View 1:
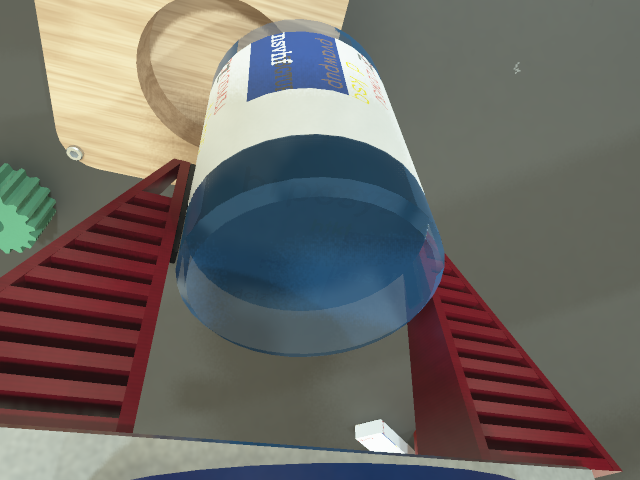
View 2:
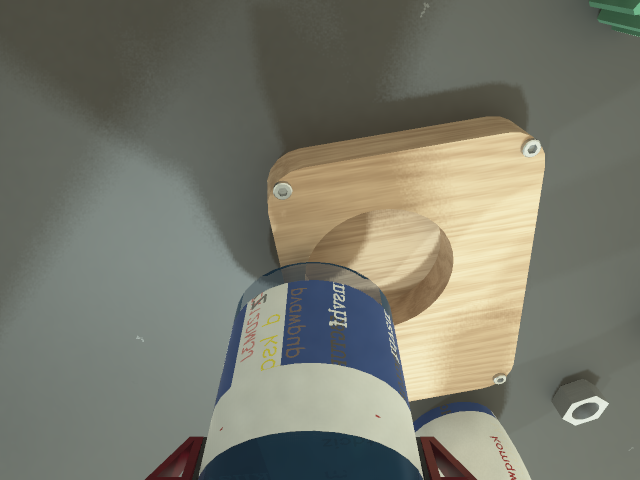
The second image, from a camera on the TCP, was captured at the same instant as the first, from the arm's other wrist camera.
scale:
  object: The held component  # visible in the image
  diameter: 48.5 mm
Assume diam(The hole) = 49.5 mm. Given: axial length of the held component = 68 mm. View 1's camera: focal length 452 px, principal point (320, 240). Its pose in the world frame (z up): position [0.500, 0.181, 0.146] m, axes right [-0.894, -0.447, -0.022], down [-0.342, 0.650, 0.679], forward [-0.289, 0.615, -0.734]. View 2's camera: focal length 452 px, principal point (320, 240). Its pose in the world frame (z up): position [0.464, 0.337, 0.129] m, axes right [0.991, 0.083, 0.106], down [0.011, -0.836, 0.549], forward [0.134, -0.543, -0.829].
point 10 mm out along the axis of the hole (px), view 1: (213, 98)
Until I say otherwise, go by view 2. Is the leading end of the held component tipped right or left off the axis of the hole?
right
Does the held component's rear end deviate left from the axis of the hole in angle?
yes
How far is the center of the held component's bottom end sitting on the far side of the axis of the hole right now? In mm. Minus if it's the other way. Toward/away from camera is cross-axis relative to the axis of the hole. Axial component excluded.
2.6
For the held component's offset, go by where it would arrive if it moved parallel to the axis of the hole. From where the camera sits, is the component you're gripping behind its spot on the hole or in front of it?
Behind
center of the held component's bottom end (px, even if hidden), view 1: (297, 105)
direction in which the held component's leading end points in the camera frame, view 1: [-0.08, -0.71, 0.70]
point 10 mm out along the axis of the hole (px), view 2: (386, 294)
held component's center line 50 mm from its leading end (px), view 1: (307, 224)
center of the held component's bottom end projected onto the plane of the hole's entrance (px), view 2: (310, 297)
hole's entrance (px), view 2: (379, 274)
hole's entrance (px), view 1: (220, 83)
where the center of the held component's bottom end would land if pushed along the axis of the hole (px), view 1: (299, 88)
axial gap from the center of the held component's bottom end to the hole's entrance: 11.1 mm
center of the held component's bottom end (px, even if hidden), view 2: (313, 320)
